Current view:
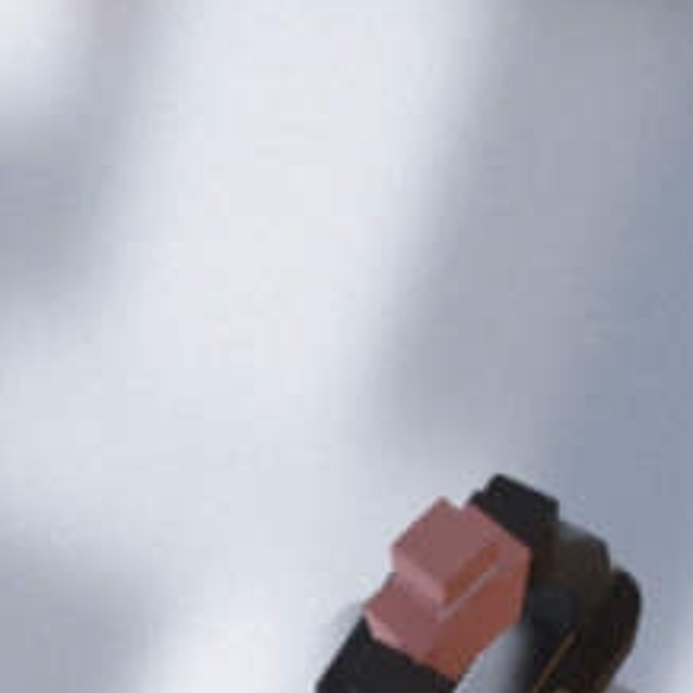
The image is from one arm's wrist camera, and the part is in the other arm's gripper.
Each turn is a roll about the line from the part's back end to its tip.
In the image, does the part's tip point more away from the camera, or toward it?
Toward
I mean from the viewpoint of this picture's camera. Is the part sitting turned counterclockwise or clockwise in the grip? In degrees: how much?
13 deg clockwise
